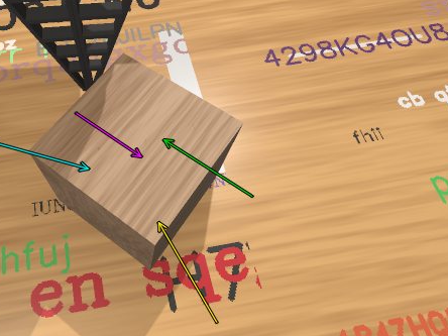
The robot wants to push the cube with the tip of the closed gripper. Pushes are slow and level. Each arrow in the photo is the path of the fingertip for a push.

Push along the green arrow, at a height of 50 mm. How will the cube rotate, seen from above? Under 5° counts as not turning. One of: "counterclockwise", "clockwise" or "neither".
counterclockwise
